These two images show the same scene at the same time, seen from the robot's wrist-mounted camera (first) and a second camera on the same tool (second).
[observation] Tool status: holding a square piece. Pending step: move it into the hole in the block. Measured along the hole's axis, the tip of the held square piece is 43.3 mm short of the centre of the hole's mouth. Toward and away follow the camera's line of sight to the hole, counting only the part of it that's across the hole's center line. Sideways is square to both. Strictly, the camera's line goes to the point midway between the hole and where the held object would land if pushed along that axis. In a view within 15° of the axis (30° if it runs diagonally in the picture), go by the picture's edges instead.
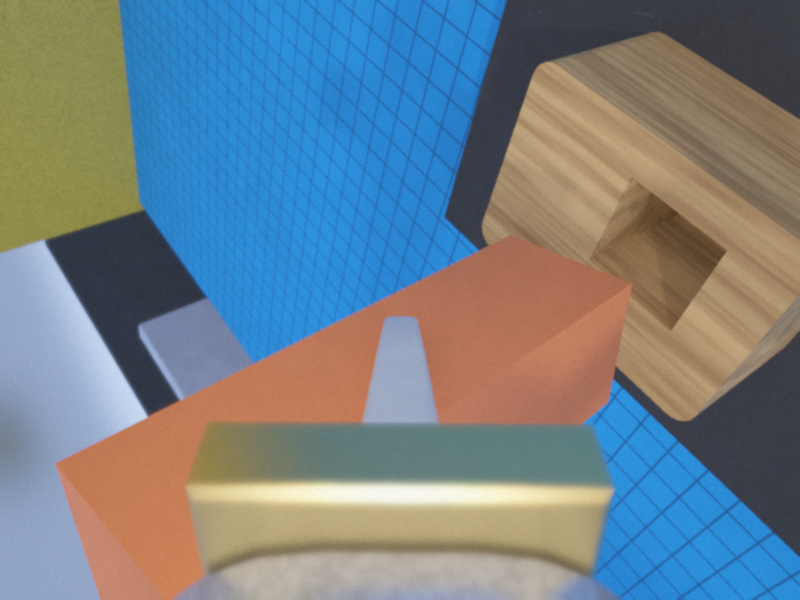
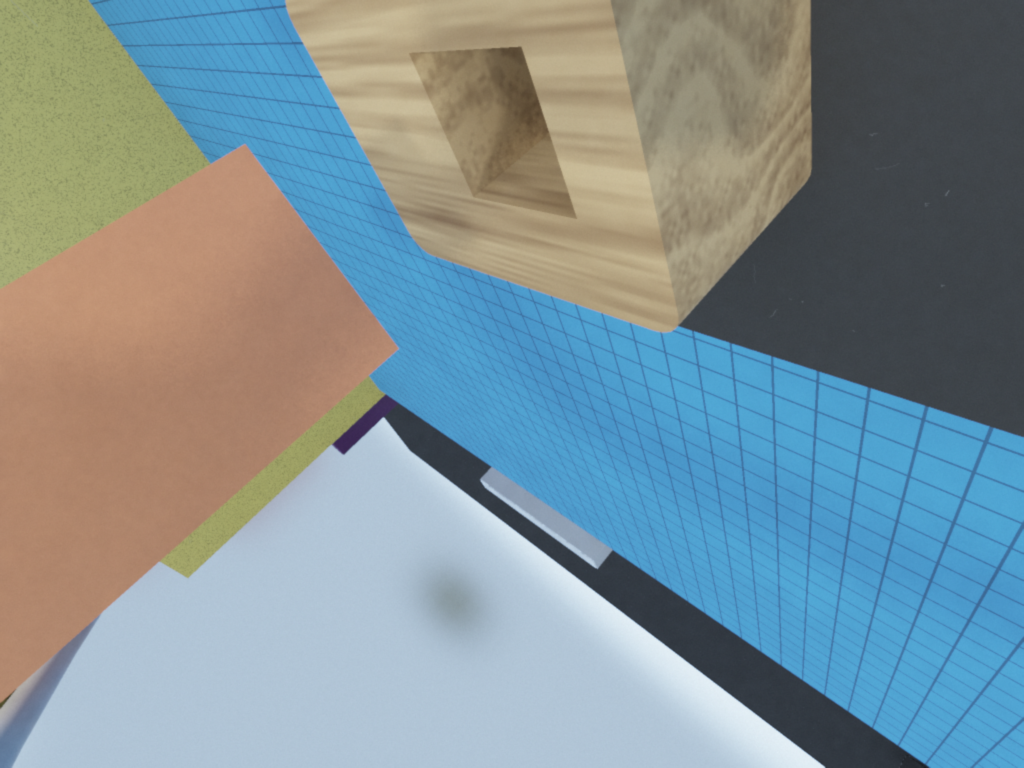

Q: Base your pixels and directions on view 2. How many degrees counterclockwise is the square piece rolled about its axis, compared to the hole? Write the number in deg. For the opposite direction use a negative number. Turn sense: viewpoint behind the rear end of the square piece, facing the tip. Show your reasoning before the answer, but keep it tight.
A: Across its tip, its midline runs from (219, 174) to (356, 348)
Matched to the hole, that would run from (230, 171) to (342, 345)
So it's rolled about 18° counterclockwise
Answer: 18
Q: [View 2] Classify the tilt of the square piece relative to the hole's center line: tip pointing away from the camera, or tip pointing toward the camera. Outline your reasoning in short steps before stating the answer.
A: If it were straight, the square piece would be seen about 79° from end-on
It's seen about 73° from end-on
Its rear end leans 79 - 73 = 6° toward the camera, so its tip points away from the camera
Answer: away
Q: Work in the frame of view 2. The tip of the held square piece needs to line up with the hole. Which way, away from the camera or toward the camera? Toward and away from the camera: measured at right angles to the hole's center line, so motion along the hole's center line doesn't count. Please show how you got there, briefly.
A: View 2: tip at (292, 268), hole at (493, 136)
View 1: tip at (559, 317), hole at (651, 255)
Let g be the gap along the axis, d the offset away from view 2's camera, and s the offset downward in view 2
s ≈ -3.2 mm
In view 2 it looks 32.9 mm out along the axis: 0.85 g + 0.53 d + 0.01 s = 32.9
In view 1 it looks 2.2 mm across the axis (down is positive): -0.66 d + 0.76 s = 2.2
Solving: g = 43.1 mm, d = -7.0 mm
Answer: away
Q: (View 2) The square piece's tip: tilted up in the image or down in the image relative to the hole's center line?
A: down
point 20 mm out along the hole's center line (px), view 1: (601, 283)
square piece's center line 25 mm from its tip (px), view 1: (484, 367)
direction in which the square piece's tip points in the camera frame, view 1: [0.71, -0.36, 0.60]
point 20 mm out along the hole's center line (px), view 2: (411, 202)
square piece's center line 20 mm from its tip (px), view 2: (168, 358)
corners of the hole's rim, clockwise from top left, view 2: (408, 52), (521, 46), (577, 219), (473, 197)
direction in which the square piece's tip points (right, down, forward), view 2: [0.63, -0.65, 0.42]
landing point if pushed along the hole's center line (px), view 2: (500, 104)
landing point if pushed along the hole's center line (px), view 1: (677, 251)
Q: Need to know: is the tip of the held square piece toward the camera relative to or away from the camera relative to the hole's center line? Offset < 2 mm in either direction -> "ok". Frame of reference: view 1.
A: toward
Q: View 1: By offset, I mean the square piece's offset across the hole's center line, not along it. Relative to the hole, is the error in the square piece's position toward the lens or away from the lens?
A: Toward the lens
